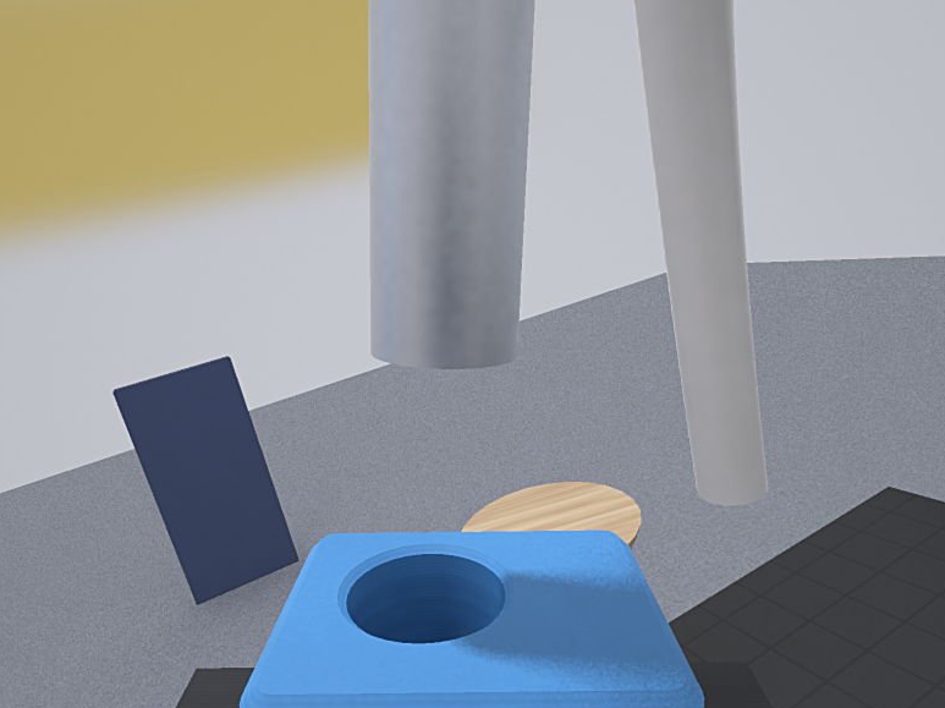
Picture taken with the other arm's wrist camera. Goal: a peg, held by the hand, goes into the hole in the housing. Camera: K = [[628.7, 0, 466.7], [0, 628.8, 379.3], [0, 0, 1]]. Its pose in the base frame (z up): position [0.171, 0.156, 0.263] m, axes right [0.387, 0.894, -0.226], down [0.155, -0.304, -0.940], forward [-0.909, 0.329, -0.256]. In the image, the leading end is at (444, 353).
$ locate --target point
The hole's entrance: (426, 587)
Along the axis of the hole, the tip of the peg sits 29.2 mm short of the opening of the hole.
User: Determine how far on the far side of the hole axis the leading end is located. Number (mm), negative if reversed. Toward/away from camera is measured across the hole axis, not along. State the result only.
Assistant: -3

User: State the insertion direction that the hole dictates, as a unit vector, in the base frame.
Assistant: [-0.07, -0.20, -0.98]

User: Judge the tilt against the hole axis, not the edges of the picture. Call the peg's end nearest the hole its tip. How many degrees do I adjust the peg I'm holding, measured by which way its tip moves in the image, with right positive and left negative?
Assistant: 2°

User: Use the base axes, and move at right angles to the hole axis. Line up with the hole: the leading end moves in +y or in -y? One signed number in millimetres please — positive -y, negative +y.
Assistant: 1

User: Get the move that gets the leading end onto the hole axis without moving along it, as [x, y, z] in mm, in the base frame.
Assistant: [-4.0, -1.4, 0.6]

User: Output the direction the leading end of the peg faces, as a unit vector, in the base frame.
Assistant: [-0.08, -0.24, -0.97]

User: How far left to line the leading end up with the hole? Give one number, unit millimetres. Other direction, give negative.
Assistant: 3

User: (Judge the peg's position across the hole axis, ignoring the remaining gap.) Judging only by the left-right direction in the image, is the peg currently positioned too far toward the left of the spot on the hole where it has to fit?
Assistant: No
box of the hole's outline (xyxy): [345, 547, 505, 637]
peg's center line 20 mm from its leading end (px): (448, 148)
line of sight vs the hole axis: 58°
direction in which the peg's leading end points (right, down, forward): [-0.03, 0.97, 0.24]
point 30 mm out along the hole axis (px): (418, 340)
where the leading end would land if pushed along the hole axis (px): (449, 602)
